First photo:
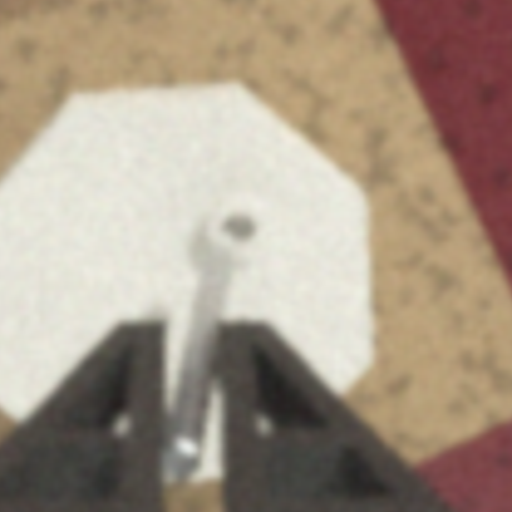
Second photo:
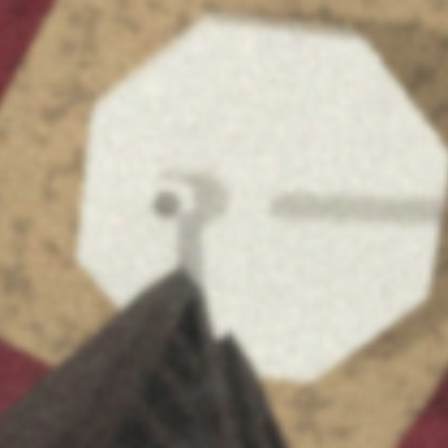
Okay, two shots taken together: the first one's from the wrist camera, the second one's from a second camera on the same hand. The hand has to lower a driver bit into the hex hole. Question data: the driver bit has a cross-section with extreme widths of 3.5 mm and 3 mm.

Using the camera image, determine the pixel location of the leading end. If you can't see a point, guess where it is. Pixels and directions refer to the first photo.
(219, 256)
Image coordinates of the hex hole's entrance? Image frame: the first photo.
(239, 228)
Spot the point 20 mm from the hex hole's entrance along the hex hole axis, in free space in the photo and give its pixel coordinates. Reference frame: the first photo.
(244, 293)
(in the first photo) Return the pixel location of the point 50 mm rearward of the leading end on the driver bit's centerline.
(181, 455)
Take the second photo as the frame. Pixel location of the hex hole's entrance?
(166, 205)
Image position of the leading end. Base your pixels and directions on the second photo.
(188, 222)
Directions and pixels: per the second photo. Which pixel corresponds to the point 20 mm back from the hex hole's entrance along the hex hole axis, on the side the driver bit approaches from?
(163, 261)
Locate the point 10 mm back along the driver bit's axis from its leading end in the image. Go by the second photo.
(190, 256)
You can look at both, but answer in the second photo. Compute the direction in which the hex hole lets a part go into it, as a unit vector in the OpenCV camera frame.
[0.02, -0.23, 0.97]
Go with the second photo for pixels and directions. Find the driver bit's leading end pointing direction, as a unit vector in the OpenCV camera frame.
[-0.01, -0.30, 0.95]
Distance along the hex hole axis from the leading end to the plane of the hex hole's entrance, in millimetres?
4 mm
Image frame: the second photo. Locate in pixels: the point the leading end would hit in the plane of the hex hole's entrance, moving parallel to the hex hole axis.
(188, 212)
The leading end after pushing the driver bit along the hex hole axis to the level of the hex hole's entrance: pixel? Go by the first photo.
(218, 244)
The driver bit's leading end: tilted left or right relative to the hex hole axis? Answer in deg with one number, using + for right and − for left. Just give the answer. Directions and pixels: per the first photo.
4
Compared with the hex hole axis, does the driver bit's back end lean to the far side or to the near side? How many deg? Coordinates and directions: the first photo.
near side, 2°
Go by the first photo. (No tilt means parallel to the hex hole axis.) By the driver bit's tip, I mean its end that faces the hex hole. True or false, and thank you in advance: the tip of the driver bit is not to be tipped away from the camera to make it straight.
True
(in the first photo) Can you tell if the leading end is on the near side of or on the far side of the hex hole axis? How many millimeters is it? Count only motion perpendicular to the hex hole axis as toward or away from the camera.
far side, 2 mm
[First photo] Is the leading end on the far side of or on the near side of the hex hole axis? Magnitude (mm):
far side, 2 mm
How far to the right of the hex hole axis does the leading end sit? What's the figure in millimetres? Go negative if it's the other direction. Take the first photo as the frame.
-2
